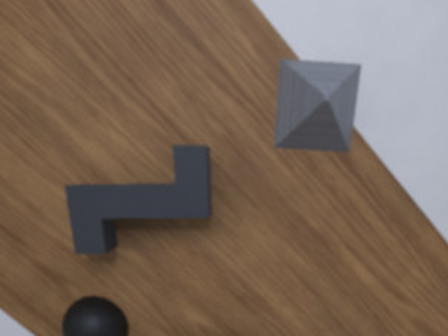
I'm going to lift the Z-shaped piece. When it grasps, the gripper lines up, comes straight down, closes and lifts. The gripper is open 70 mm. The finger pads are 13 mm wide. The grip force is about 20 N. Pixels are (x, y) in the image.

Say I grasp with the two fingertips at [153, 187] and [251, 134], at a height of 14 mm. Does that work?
No.
